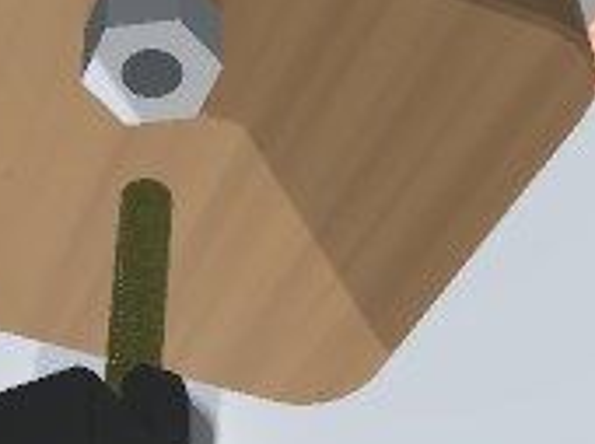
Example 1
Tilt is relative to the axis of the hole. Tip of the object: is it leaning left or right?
Right.
